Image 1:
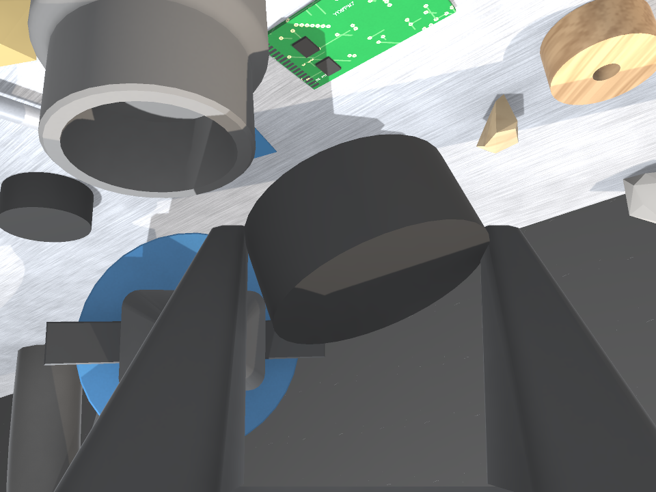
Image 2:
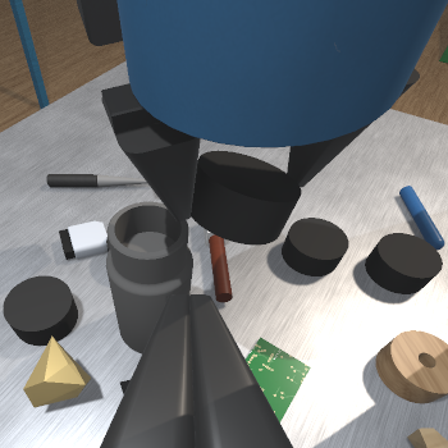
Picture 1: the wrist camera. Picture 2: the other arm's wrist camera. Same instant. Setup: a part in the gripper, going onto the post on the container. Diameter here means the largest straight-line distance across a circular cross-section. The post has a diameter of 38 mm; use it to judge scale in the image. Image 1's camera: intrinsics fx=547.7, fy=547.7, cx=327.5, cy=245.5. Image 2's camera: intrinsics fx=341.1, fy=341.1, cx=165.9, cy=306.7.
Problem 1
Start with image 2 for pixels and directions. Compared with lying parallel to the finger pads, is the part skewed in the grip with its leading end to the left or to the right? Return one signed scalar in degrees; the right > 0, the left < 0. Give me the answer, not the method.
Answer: -20
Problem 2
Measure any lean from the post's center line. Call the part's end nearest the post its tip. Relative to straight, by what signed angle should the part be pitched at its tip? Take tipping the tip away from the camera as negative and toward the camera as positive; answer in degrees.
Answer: -13°
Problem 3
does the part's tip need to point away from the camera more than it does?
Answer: yes
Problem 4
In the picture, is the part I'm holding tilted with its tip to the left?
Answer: Yes
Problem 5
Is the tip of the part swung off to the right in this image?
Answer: No.
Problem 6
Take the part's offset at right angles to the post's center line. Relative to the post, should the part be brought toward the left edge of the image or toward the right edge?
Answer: It should be brought toward the left edge.
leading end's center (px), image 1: [346, 209]
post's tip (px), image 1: [152, 153]
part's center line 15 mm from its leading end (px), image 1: [374, 271]
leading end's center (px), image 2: [233, 216]
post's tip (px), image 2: [148, 227]
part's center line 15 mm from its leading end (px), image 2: [246, 183]
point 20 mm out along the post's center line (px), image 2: [146, 191]
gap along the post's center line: 0.88 cm
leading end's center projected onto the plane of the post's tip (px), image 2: [229, 230]
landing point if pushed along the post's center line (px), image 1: [342, 171]
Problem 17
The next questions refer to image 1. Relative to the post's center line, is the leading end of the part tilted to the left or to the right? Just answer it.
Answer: left
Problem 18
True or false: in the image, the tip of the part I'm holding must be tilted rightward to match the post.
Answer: True
